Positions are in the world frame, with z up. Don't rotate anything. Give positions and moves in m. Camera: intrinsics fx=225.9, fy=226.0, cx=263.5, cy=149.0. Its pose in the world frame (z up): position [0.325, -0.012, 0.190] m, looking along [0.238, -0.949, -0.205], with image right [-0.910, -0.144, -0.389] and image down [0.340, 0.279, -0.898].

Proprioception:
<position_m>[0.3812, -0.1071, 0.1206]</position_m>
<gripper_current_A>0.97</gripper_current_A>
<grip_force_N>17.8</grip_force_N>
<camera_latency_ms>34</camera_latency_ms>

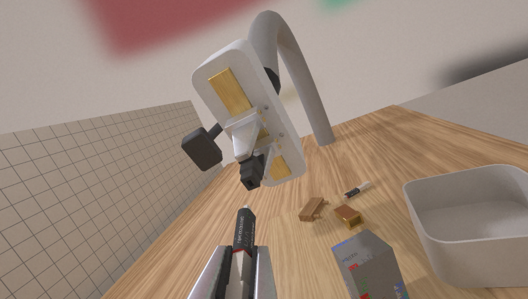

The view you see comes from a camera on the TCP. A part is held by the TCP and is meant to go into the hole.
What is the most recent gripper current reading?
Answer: 0.97 A

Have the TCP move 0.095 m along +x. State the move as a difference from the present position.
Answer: [0.0950, 0.0000, 0.0000]

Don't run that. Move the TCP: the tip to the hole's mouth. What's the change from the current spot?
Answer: [0.0000, -0.0216, 0.0068]
